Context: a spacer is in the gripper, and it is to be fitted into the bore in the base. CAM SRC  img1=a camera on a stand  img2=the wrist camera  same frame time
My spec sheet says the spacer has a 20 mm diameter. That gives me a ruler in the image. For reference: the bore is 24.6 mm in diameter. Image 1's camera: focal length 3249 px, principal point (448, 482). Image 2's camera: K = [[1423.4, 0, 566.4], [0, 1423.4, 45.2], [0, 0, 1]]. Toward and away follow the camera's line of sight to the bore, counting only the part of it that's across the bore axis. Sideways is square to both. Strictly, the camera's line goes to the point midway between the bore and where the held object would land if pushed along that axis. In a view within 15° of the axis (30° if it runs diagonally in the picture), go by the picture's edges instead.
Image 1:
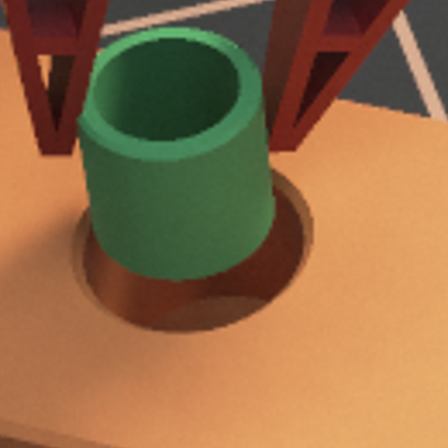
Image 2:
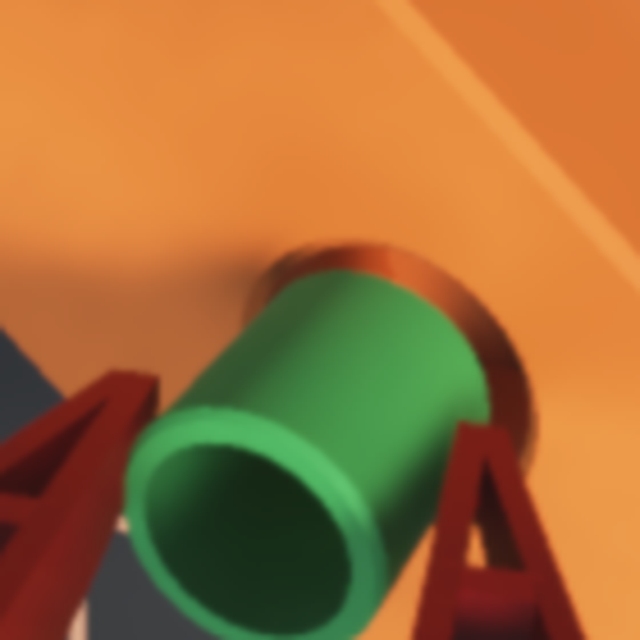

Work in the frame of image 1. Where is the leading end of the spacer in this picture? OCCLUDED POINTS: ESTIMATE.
(183, 213)
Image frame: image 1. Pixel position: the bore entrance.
(192, 240)
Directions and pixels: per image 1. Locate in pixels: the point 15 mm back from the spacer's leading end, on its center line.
(170, 115)
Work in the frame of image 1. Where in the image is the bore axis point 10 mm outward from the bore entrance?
(178, 178)
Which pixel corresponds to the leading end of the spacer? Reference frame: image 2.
(369, 383)
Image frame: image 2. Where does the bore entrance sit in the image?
(383, 389)
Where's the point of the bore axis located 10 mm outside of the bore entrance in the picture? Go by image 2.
(319, 463)
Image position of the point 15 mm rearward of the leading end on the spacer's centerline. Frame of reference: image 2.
(274, 505)
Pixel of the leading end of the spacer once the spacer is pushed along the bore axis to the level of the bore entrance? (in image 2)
(383, 367)
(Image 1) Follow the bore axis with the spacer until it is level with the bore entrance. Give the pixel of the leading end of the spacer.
(186, 227)
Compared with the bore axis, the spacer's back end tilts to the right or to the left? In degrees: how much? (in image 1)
right, 3 degrees
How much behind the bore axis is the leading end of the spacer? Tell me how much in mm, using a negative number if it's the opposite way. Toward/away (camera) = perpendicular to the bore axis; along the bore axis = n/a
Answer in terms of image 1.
2.1
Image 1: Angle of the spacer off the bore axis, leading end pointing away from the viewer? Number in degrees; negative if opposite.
0
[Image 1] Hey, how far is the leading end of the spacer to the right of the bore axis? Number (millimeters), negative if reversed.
-0.3
